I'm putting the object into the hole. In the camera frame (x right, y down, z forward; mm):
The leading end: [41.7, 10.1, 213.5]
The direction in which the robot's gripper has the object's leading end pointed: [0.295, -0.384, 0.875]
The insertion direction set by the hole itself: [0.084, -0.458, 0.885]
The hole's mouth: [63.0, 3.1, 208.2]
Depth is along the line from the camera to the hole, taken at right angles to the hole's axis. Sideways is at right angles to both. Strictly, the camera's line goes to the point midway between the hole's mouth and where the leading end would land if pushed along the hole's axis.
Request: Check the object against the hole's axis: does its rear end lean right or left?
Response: left
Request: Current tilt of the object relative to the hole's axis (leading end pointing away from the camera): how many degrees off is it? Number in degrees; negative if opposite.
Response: 8
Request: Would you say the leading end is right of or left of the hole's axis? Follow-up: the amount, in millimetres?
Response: 23 mm left
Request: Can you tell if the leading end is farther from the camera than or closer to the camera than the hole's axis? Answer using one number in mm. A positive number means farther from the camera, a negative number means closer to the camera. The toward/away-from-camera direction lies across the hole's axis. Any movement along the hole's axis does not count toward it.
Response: 1
